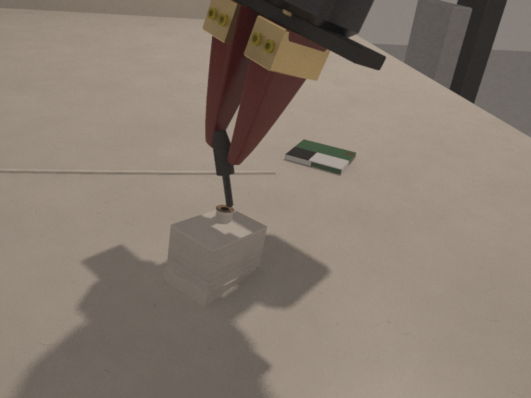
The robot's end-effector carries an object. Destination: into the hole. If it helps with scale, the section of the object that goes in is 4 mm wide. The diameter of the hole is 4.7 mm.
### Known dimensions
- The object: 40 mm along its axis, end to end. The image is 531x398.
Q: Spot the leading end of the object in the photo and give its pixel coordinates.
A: [229, 206]
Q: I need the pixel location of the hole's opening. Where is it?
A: [224, 208]
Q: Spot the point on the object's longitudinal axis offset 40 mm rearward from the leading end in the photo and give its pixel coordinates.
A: [219, 131]
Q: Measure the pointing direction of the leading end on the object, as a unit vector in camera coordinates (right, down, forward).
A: [0.10, 0.95, 0.30]
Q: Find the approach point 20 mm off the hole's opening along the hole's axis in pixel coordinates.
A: [230, 174]
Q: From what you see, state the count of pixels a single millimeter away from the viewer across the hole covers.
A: 0.8
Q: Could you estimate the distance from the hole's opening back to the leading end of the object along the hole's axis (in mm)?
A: 2.7 mm
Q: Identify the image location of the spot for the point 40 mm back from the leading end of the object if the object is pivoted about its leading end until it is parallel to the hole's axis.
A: [241, 133]
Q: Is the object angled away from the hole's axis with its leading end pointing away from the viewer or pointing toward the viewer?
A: toward
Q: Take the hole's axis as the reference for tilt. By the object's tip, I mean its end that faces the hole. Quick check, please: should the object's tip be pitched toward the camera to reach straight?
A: No
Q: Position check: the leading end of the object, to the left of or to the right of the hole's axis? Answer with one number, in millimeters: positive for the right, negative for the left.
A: 2.4
